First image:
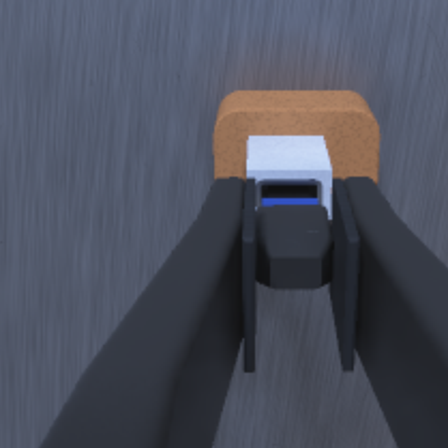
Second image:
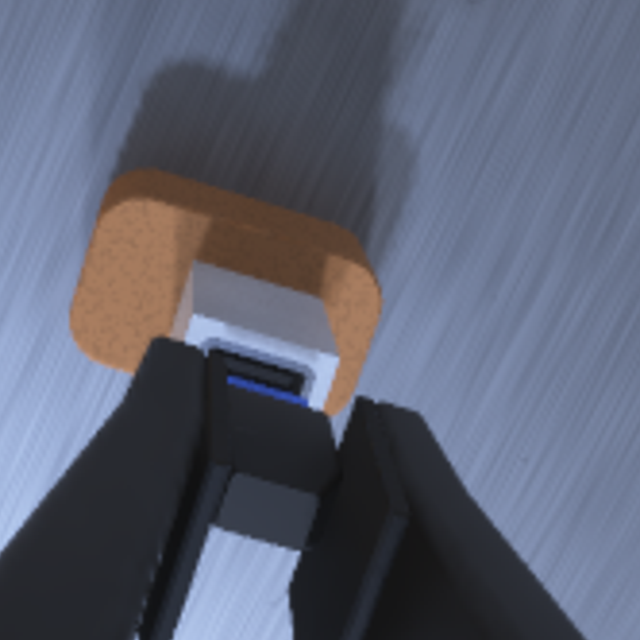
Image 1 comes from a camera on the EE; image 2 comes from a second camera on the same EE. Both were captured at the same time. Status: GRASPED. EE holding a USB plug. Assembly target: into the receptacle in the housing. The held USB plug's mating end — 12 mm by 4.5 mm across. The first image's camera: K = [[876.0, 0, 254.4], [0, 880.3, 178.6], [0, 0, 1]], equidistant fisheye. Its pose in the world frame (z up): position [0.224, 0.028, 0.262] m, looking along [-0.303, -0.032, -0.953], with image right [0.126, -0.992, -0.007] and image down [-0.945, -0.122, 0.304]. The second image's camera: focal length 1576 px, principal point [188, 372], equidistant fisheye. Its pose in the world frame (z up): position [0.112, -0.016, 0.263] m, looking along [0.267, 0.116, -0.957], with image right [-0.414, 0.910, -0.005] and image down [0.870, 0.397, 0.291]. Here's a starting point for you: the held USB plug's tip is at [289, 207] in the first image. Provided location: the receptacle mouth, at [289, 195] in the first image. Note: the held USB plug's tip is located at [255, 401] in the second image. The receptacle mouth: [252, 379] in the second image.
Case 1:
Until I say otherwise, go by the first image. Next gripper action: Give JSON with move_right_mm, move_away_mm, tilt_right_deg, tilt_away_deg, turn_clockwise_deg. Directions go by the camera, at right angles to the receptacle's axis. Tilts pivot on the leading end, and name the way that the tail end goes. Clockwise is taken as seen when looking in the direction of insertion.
{"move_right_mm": 0.1, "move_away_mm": 0.2, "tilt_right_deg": 0, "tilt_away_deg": 0, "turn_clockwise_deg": 0}
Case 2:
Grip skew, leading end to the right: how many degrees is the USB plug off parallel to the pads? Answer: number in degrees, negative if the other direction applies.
0
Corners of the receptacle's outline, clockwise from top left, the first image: [260, 184], [317, 184], [317, 206], [260, 206]
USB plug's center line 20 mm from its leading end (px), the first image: [293, 241]
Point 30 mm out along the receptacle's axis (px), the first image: [293, 245]
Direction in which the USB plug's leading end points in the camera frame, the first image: [0.01, -0.30, 0.95]
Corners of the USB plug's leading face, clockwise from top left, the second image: [213, 370], [308, 398], [296, 432], [202, 404]
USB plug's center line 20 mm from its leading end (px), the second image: [261, 459]
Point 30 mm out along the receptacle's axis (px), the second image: [262, 462]
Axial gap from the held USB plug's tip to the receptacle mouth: 8.5 mm
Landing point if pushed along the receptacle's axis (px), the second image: [252, 380]
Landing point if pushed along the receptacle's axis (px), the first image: [288, 194]
